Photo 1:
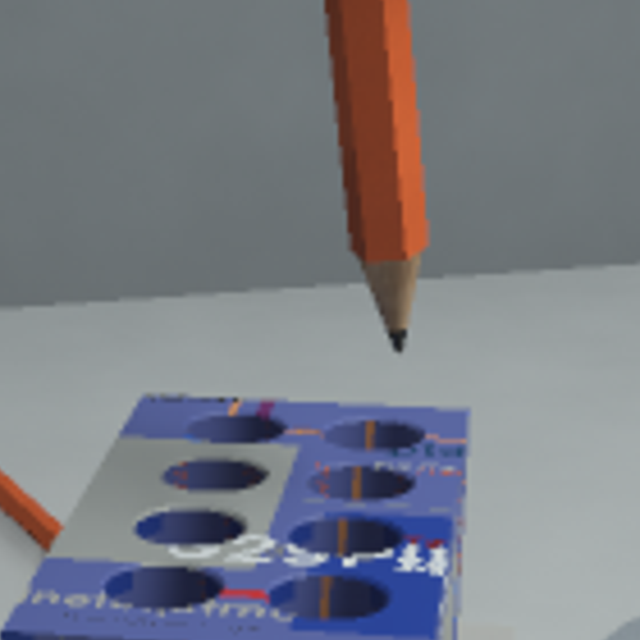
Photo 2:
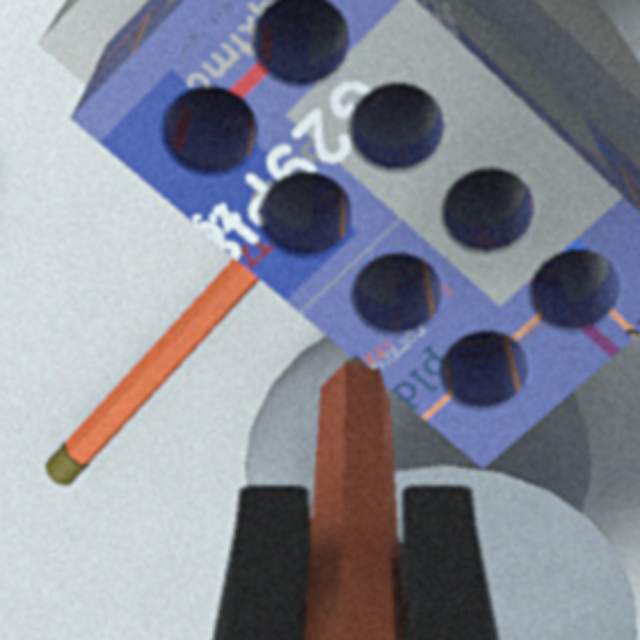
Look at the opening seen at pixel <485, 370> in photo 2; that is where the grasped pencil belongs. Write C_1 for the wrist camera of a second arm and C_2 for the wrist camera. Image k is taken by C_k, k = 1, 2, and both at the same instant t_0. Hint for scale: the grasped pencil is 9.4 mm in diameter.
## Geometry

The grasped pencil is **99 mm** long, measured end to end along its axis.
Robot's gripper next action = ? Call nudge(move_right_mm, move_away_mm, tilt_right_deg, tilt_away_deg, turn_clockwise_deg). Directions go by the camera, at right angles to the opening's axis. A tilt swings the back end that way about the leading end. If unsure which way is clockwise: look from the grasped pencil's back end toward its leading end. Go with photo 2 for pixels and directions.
nudge(18.7, 16.0, 0, 11, 0)
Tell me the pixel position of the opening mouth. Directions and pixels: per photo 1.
(372, 433)
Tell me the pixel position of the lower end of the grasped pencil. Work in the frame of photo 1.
(399, 351)
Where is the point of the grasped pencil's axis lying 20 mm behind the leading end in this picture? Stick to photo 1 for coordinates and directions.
(384, 197)
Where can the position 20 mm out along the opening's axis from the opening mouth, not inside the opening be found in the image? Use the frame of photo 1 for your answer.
(377, 291)
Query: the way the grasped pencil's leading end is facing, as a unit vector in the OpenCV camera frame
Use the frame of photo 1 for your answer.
[0.16, 0.84, 0.52]
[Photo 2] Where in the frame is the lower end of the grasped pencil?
(355, 358)
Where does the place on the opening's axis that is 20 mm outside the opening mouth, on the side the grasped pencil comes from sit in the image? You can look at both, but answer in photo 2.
(500, 443)
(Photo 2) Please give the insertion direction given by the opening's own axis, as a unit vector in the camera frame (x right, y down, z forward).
[-0.02, -0.34, 0.94]
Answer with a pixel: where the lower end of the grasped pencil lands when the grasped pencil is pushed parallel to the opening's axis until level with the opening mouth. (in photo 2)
(353, 294)
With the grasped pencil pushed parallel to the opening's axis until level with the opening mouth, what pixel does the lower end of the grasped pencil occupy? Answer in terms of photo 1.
(392, 495)
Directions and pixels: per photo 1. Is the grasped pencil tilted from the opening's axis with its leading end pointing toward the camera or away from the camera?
away
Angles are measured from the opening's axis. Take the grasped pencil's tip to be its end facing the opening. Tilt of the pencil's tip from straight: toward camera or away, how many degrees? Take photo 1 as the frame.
Away, 8°
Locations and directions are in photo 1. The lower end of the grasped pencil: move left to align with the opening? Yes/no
yes
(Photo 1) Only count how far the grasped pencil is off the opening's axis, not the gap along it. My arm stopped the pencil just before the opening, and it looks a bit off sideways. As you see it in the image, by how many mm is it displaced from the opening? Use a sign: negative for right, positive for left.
-3.0 mm
